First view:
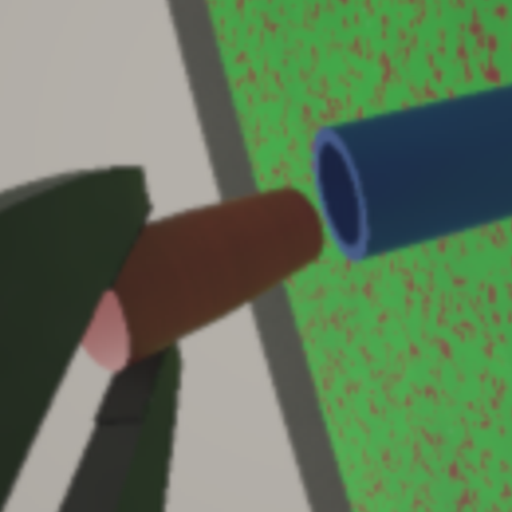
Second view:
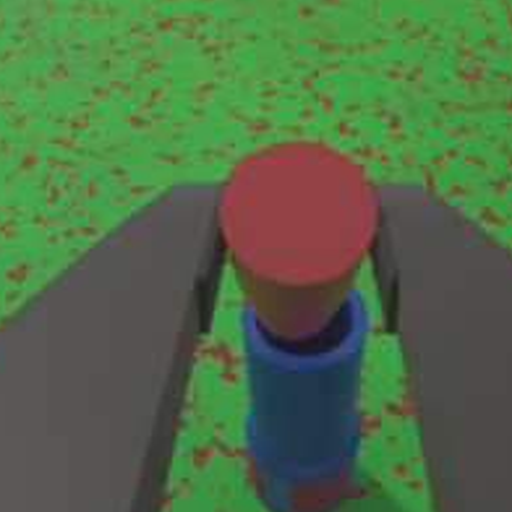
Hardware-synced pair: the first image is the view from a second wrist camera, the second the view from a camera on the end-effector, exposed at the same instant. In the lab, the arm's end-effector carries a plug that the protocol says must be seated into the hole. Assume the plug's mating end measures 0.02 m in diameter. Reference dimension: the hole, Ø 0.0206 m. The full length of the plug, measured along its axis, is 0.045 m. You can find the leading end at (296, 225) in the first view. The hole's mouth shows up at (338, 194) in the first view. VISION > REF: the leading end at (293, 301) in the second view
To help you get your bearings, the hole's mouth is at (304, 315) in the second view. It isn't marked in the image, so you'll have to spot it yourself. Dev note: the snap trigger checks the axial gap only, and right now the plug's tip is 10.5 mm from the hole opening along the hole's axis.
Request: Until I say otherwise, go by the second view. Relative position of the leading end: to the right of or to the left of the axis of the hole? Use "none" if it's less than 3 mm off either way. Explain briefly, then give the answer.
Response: Leading end at (293, 301), hole at (304, 315)
Gap along the axis ≈ 10.5 mm
Pushed straight in, it lands at (294, 332)
Its miss has a component of 10.5 px left
Scale that way ≈ 4.89 px/mm
Offset = 10.5 / 4.89 = 2.1 mm
So: none
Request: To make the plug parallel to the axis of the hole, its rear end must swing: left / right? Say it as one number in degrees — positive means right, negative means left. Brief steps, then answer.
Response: Leading end at (293, 301)
30 mm back along its center line: (296, 246)
If it were straight, that would be at (293, 187)
The difference has a component of 4.0 px right
At about 6.37 px/mm, that's 4.0 / 6.37 = 0.6 mm
Its rear end leans asin(0.6 / 30) = 1° that way, so its leading end points left
So: -1
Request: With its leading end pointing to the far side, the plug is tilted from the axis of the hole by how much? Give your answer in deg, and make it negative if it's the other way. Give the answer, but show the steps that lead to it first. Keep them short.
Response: Leading end at (293, 301)
30 mm back along its center line: (296, 246)
If it were straight, that would be at (293, 187)
The difference has a component of 50.0 px to the near side
At about 4.56 px/mm, that's 50.0 / 4.56 = 11.0 mm
Its rear end leans asin(11.0 / 30) = 22° that way, so its leading end points to the far side
So: 22
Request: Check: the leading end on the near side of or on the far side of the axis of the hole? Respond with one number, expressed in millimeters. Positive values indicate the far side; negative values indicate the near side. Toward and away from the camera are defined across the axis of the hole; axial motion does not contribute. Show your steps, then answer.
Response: The second view: leading end at (293, 301), hole at (304, 315)
The first view: leading end at (296, 225), hole at (338, 194)
Let g be the gap along the axis, d the offset away from the second view's camera, and s the offset to the right in the second view
s ≈ -2.1 mm
In the second view it looks 2.8 mm out along the axis: 0.59 g + 0.81 d + 0.01 s = 2.8
In the first view it looks 8.9 mm out along the axis: 0.95 g + 0.29 d - 0.11 s = 8.9
Solving: g = 10.4 mm, d = -4.1 mm
So: -4.1
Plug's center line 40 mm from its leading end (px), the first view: (115, 300)
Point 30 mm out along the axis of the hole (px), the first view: (187, 233)
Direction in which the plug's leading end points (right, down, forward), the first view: [0.71, -0.28, 0.64]
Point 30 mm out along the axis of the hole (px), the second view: (305, 214)
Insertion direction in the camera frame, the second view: [0.00, 0.75, 0.67]
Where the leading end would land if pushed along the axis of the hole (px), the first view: (348, 211)
